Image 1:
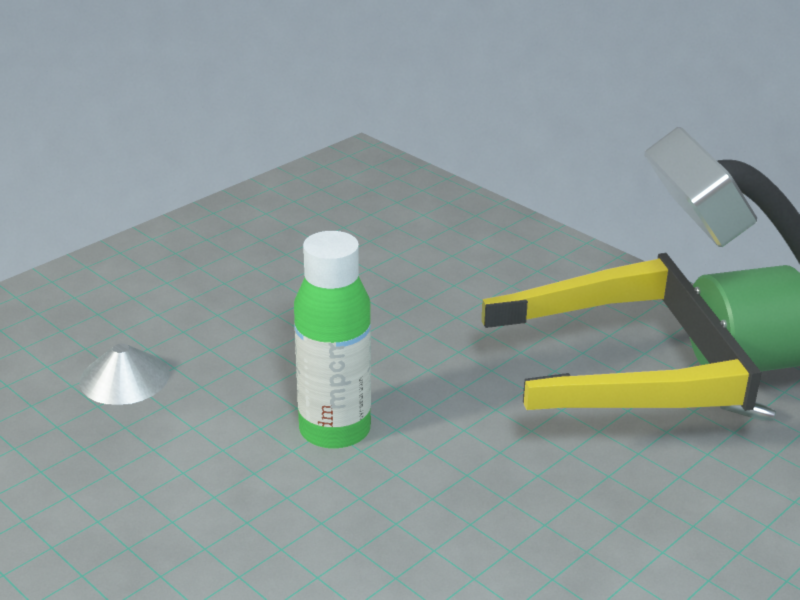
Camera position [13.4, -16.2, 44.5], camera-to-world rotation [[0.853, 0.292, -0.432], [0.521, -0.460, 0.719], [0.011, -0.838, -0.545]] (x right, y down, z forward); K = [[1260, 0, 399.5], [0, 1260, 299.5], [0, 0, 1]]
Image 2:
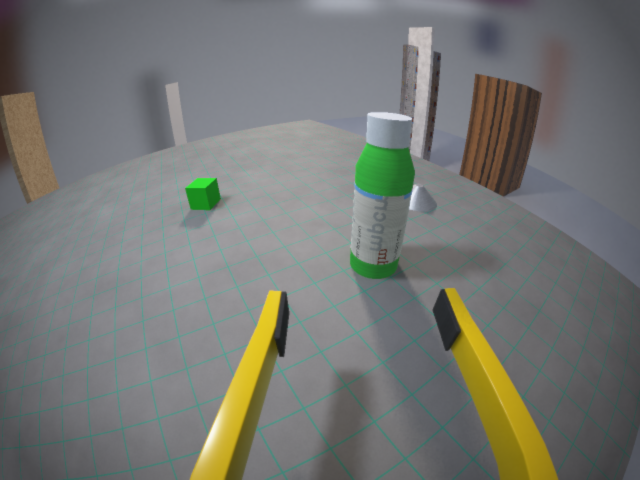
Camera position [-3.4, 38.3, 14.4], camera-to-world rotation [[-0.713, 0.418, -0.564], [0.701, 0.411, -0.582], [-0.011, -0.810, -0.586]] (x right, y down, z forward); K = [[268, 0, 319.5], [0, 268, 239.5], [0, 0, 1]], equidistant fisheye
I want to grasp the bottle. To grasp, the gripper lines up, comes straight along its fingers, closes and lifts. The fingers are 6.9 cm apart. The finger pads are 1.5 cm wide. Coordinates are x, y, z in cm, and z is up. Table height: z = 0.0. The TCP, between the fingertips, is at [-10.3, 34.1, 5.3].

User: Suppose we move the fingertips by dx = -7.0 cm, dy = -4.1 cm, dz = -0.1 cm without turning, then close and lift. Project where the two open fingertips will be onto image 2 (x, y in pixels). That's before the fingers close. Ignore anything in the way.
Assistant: [329, 214] and [426, 215]

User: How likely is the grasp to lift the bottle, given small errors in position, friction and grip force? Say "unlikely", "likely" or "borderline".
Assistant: borderline
